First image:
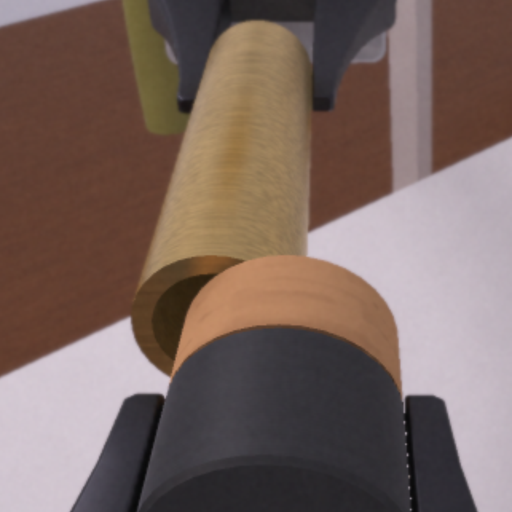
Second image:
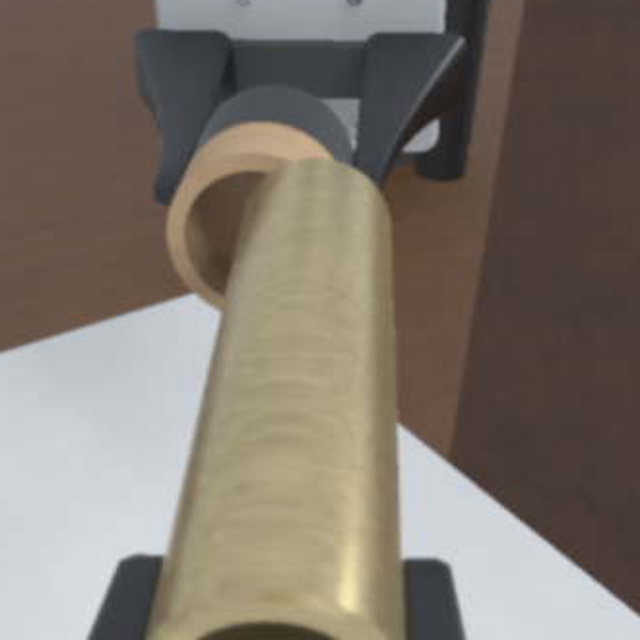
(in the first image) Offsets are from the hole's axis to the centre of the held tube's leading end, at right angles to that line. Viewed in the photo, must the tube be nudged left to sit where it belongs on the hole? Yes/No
No

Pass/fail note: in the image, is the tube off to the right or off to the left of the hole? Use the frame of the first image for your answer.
Off to the left

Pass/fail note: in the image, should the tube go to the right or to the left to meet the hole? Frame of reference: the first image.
To the right

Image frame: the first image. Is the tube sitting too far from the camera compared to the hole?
No
